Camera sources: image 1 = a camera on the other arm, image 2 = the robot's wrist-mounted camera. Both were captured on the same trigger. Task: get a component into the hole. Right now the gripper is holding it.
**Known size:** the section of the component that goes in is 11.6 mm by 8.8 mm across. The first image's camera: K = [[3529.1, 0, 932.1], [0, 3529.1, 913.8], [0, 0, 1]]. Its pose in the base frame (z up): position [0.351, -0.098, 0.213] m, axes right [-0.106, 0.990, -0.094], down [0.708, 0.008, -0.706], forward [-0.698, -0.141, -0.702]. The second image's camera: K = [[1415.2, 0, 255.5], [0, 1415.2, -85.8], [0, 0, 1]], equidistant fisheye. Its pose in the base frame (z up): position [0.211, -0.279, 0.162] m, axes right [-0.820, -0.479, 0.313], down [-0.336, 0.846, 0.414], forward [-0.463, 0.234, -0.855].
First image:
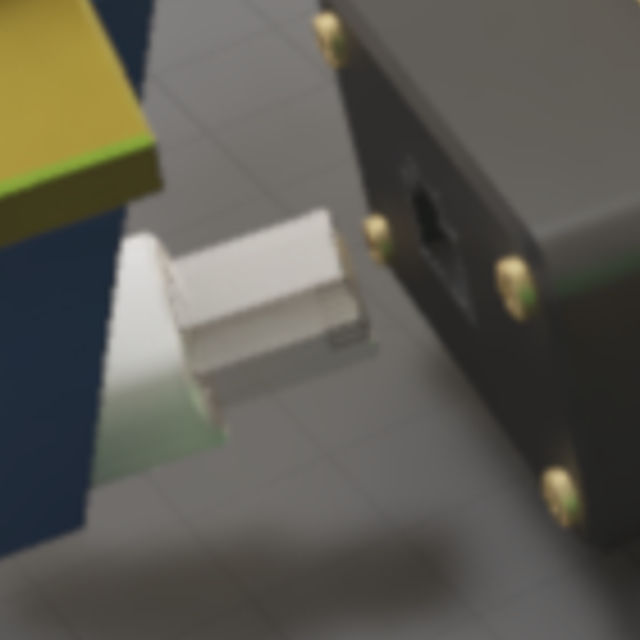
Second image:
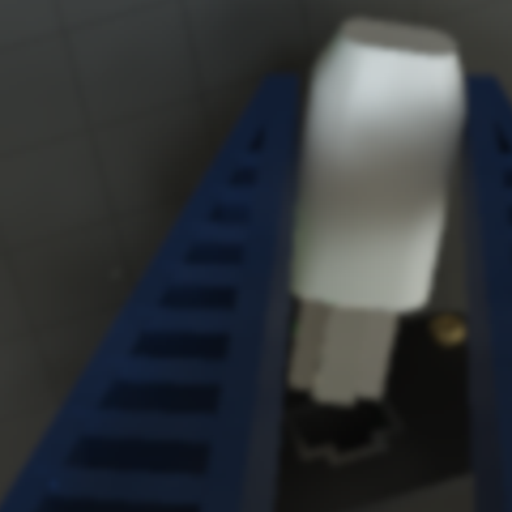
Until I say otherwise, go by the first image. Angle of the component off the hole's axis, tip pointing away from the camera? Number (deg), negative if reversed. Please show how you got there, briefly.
If it were straight, the component would be seen about 80° from end-on
It's seen about 95° from end-on
Its tail end leans 95 - 80 = 15° away from the camera, so its tip points toward the camera
So: -15

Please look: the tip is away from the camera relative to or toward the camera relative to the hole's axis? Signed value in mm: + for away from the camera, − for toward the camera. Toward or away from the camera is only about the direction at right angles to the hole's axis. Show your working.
The first image: tip at [354, 282], hole at [438, 245]
The second image: tip at [334, 379], hole at [341, 421]
Let g be the gap along the axis, d the offset away from the first image's camera, and s the offset downward in the first image
s ≈ 0.6 mm
In the first image it looks 8.1 mm out along the axis: 0.98 g + 0.2 d = 8.1
In the second image it looks -0.9 mm across the axis (right is positive): 0.58 d - 0.81 s = -0.9
Solving: g = 8.4 mm, d = -0.7 mm
So: -0.7

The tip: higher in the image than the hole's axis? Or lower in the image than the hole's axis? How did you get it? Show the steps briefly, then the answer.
Tip at [354, 282], hole at [438, 245]
Gap along the axis ≈ 8.4 mm
Pushed straight in, it lands at [442, 251]
Its miss has a component of 7.4 px down in the image
Scale that way ≈ 11.64 px/mm
Offset = 7.4 / 11.64 = 0.6 mm
So: Lower

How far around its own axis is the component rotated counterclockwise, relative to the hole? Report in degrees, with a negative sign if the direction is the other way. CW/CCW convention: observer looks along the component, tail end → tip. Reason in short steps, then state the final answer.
Across its tip, its midline runs from [338, 228] to [370, 337]
Matched to the hole, that would run from [346, 246] to [361, 320]
So it's rolled about 23° clockwise
So: -23

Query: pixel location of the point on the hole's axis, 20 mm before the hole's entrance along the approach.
[224, 320]

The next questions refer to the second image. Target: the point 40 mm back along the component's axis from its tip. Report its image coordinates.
[387, 96]

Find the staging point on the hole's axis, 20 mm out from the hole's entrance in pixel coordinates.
[341, 312]

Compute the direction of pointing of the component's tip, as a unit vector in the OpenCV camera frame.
[-0.14, 0.96, 0.25]

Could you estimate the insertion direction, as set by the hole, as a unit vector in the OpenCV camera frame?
[0.04, 0.89, 0.45]

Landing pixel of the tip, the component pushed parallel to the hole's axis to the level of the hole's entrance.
[334, 422]
